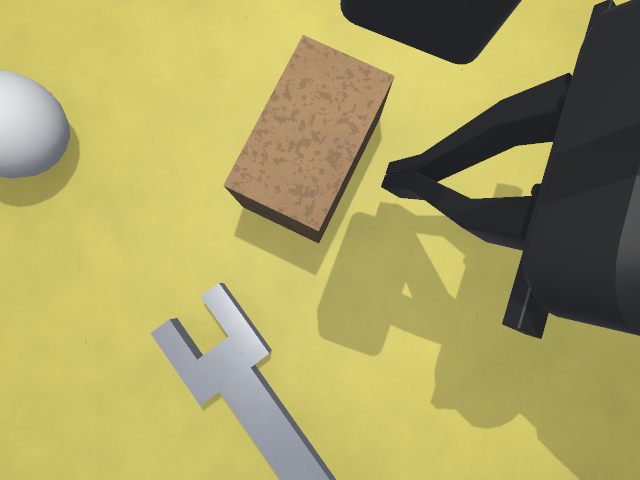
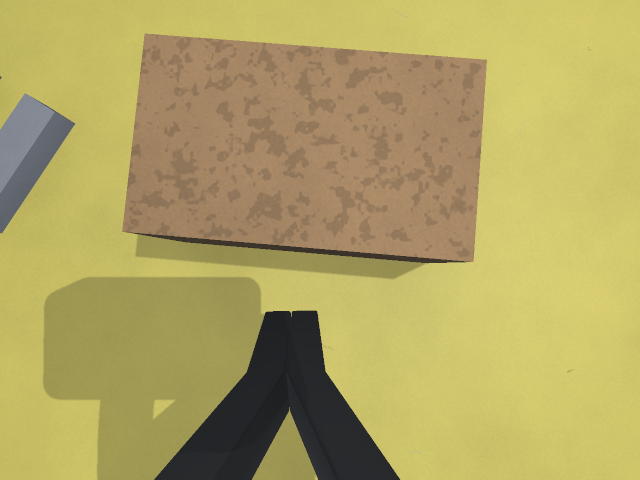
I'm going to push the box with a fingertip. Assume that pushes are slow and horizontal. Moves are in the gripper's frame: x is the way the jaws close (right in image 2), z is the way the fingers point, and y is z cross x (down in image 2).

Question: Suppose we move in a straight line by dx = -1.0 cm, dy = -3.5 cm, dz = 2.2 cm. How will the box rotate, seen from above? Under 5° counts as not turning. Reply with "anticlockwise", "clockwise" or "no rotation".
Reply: clockwise
